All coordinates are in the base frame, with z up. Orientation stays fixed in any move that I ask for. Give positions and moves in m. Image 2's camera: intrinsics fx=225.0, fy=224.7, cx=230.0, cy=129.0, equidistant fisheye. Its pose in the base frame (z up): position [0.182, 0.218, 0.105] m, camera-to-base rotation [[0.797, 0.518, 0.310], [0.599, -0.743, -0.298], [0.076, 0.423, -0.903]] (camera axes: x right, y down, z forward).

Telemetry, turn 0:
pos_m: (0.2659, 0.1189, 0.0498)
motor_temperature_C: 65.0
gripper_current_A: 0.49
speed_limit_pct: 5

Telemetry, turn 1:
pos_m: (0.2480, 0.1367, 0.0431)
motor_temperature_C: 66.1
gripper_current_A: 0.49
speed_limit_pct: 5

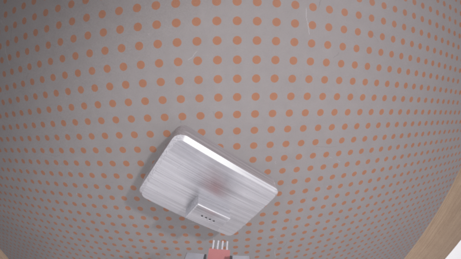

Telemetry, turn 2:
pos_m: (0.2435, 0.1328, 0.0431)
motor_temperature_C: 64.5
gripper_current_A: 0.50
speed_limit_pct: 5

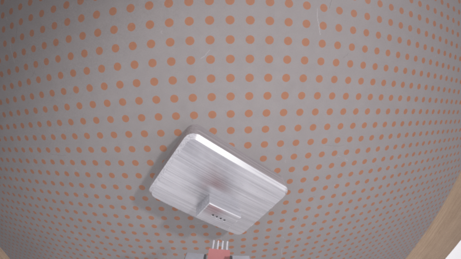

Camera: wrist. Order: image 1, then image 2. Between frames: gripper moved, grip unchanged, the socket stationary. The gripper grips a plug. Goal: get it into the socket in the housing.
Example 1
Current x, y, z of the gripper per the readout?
(0.2435, 0.1328, 0.0431)

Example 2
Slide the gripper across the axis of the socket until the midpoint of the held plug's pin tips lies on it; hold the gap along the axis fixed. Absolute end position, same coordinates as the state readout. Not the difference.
(0.2357, 0.1426, 0.0431)

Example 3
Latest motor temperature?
64.5 C

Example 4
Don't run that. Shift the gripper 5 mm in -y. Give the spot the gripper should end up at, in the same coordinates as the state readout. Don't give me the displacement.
(0.2435, 0.1278, 0.0431)
